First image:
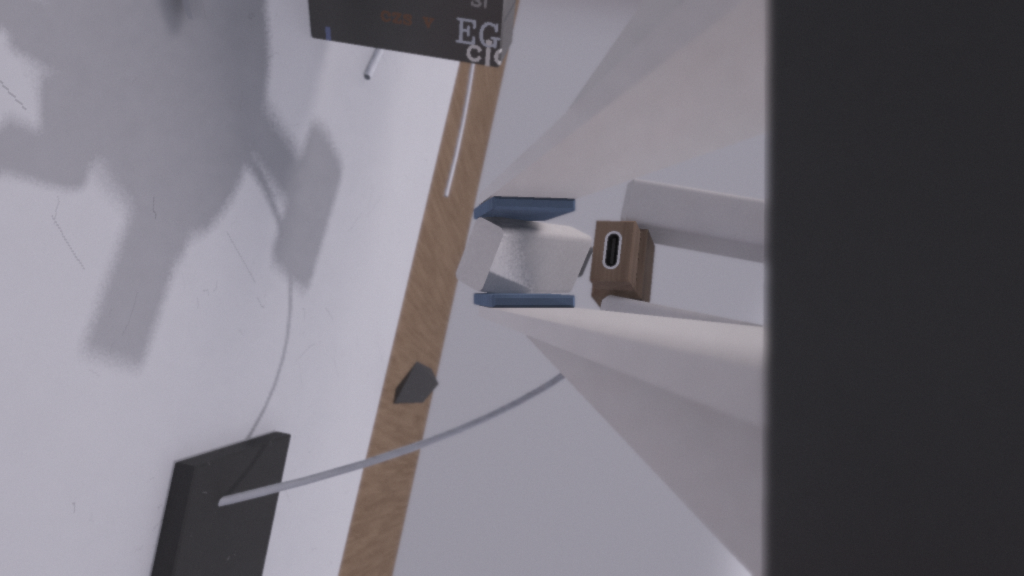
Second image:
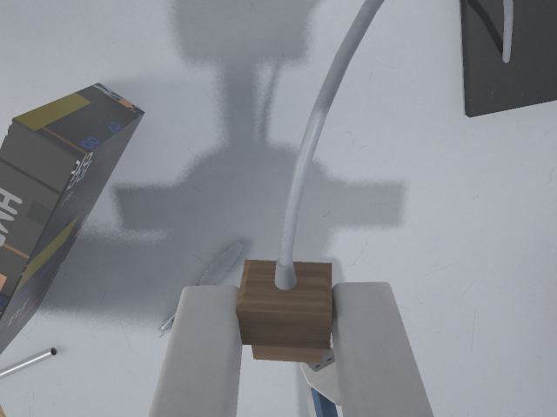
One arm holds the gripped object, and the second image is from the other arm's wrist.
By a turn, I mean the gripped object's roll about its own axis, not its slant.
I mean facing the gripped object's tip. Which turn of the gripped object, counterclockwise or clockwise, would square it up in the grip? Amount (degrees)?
clockwise, 25.2°
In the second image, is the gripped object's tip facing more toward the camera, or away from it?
toward
